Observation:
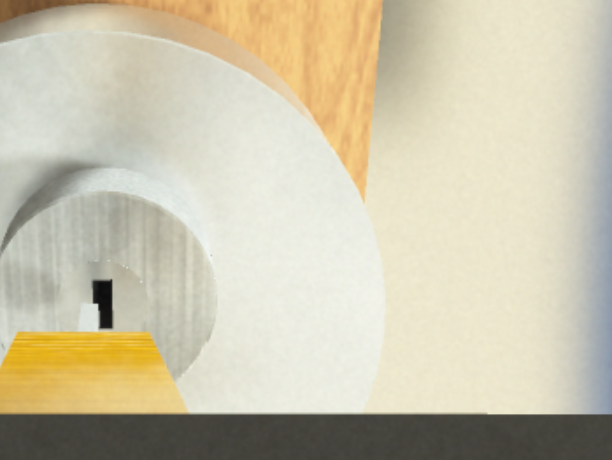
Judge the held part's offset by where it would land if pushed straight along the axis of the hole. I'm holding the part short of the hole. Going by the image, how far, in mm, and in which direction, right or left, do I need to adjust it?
1.4 mm, right

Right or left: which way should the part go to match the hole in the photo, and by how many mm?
Right, 1.4 mm
